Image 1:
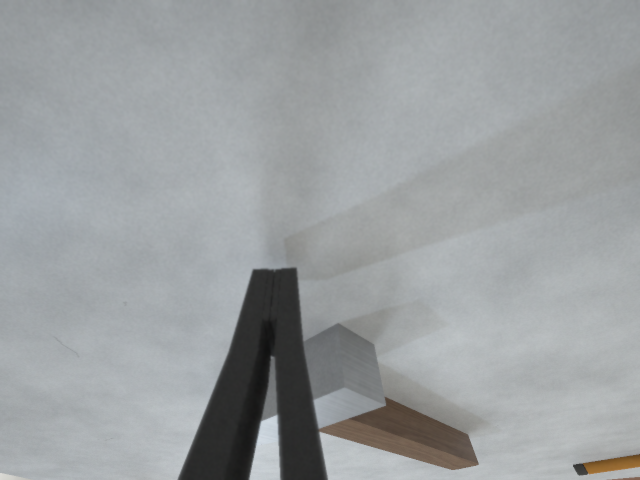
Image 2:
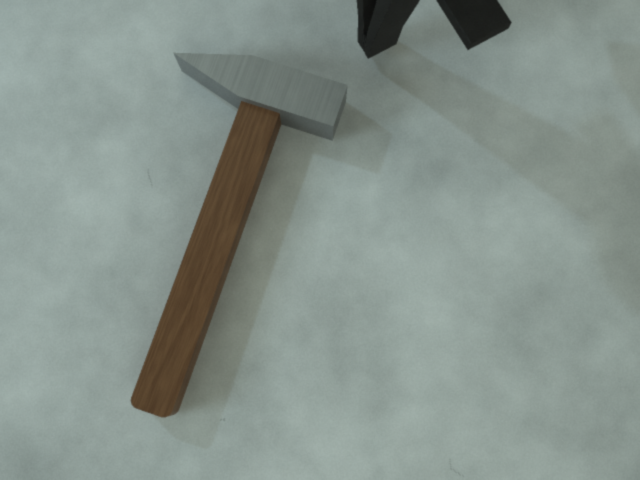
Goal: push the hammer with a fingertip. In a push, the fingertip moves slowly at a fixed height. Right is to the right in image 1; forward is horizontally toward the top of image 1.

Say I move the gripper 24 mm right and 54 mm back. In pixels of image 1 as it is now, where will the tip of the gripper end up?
(345, 368)

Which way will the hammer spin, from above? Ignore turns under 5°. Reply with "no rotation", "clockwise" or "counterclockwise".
clockwise
